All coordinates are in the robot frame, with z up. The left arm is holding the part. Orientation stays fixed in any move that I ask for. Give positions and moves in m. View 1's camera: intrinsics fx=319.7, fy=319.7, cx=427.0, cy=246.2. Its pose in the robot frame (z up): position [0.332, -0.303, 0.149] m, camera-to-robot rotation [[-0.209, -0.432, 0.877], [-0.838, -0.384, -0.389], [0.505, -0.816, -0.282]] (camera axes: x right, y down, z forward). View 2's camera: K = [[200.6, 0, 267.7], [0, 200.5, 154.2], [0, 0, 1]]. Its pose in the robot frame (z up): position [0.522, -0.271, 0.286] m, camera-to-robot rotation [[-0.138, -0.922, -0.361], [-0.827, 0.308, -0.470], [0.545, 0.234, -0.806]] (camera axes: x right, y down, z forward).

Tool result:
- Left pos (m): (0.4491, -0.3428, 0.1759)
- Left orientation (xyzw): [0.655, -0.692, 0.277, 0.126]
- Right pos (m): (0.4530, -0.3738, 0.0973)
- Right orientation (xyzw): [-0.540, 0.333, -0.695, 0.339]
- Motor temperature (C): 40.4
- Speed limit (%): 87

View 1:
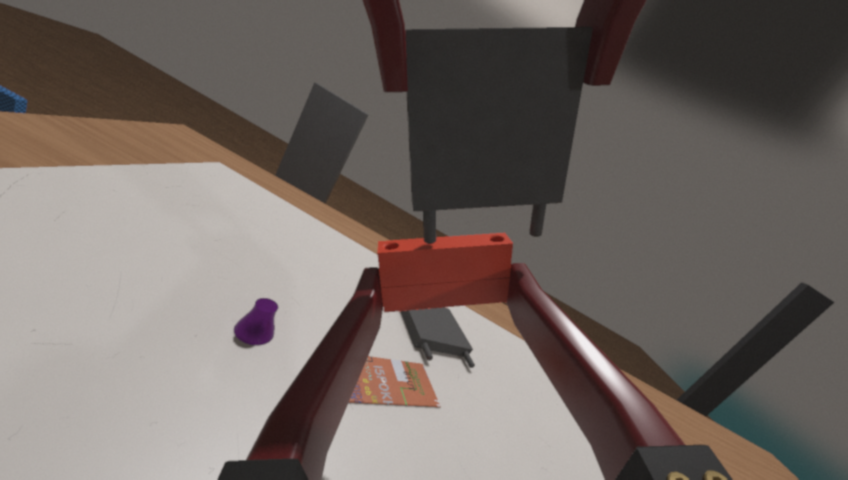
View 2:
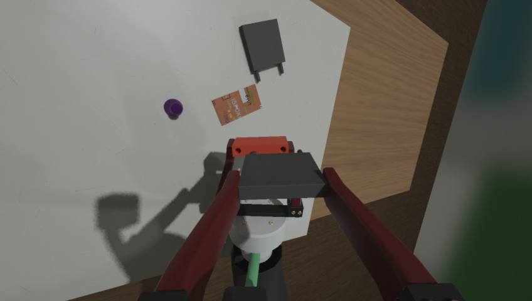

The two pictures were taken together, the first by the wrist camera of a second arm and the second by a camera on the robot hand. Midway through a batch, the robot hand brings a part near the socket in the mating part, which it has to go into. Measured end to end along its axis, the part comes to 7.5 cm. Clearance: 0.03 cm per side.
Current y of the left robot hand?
-0.3428

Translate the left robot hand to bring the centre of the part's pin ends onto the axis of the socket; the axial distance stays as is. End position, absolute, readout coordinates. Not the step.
(0.4529, -0.3290, 0.1670)
